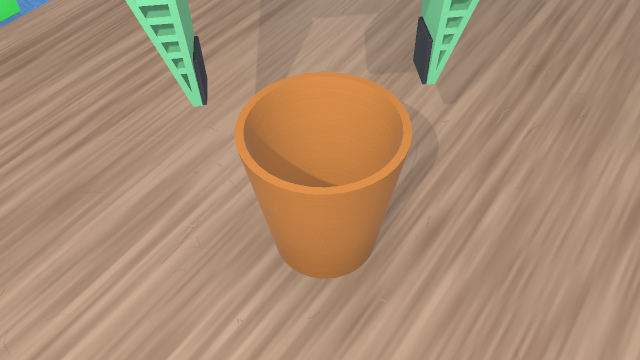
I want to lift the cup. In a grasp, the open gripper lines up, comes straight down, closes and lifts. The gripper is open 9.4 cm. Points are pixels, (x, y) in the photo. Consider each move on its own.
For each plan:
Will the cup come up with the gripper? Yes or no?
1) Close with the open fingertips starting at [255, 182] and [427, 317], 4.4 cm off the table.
No
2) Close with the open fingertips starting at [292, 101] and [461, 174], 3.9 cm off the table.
No
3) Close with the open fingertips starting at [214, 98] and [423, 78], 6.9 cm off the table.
No
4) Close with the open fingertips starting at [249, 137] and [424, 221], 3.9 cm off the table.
Yes
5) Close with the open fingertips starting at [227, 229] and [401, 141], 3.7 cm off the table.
Yes
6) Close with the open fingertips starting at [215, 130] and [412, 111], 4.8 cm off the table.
No
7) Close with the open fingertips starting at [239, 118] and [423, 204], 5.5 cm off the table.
Yes
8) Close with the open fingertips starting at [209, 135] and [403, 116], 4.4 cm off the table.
No
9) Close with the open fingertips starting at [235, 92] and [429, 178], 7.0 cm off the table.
Yes
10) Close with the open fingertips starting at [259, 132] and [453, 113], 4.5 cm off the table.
No
